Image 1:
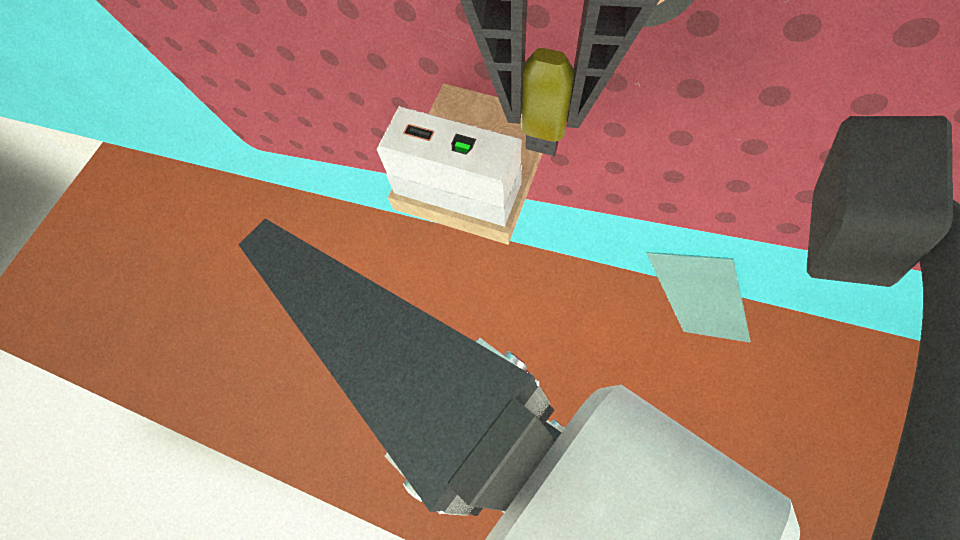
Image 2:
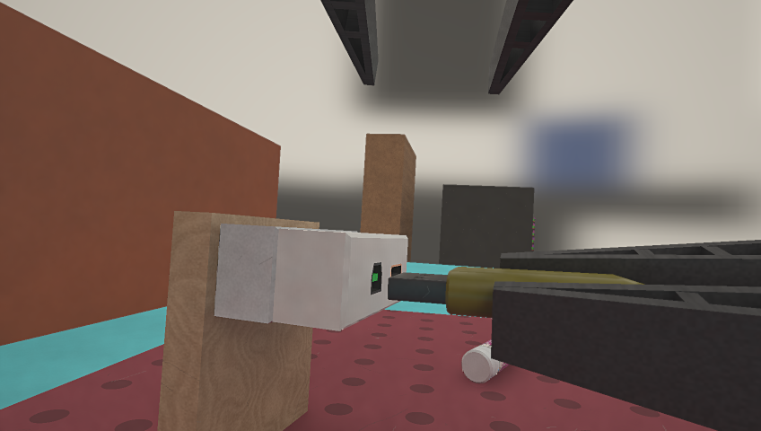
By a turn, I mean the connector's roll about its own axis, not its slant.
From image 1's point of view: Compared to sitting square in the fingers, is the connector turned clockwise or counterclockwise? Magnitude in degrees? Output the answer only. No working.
Clockwise, 12°
